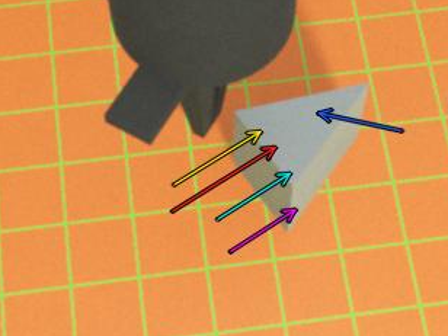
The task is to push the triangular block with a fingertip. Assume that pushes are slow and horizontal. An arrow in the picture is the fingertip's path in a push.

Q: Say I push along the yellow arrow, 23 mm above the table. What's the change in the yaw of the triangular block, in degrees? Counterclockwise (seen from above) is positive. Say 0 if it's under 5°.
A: -36

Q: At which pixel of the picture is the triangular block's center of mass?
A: [295, 152]

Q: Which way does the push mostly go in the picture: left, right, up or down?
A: right

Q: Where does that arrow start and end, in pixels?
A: From [174, 184] to [260, 131]
